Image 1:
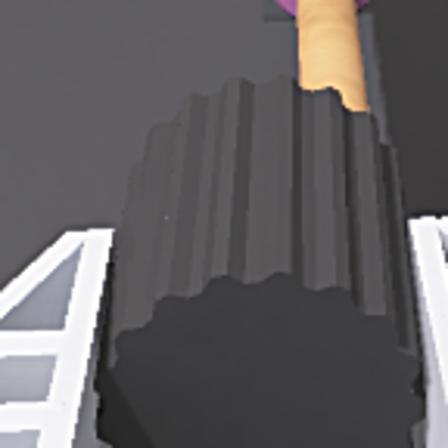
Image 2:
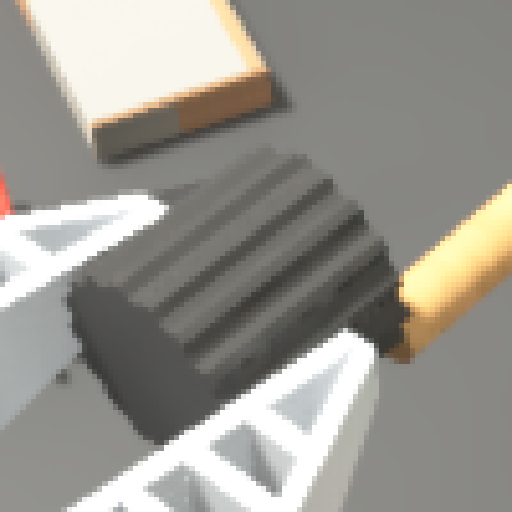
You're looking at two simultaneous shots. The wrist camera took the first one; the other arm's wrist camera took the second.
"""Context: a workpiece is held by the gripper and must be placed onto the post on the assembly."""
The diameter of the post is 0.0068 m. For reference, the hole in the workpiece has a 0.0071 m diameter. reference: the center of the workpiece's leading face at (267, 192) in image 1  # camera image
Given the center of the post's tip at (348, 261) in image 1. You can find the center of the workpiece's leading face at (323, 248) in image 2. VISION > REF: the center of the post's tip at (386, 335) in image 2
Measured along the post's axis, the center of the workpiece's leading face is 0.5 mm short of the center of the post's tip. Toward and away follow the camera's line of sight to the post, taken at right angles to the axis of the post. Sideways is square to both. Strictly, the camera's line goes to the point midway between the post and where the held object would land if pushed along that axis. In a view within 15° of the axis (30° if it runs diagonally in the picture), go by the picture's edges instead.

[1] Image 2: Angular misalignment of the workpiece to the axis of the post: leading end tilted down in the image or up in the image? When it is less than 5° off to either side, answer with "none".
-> none
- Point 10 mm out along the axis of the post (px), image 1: (355, 353)
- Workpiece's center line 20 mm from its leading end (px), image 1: (260, 387)
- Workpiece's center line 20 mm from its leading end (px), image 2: (165, 369)
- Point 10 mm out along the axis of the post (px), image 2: (313, 397)
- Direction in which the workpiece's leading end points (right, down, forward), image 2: [0.66, -0.56, 0.50]
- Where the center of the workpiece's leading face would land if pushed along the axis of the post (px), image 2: (326, 245)
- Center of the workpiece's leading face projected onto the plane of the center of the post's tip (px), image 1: (266, 188)
